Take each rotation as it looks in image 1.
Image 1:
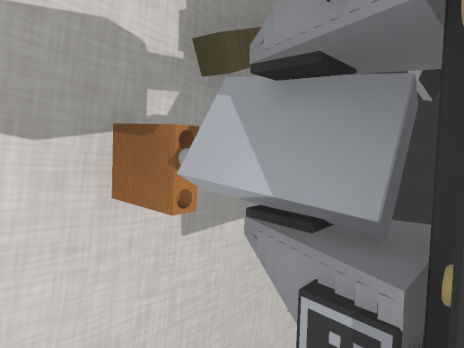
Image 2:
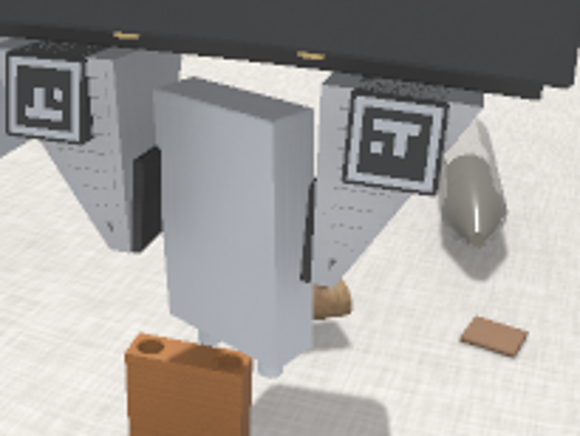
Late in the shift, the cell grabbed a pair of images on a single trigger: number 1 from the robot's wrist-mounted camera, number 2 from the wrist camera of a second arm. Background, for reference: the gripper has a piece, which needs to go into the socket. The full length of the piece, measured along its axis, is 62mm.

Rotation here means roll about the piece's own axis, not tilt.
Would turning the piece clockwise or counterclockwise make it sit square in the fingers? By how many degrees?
29° counterclockwise
